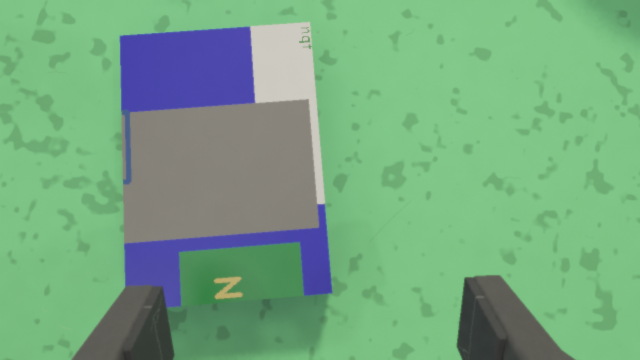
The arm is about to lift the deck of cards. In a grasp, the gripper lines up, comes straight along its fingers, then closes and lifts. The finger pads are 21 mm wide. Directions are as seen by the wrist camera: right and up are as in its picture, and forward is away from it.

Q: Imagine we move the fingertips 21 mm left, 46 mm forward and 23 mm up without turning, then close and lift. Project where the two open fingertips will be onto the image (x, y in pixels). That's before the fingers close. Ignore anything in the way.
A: (152, 214) and (359, 208)

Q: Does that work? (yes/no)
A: no
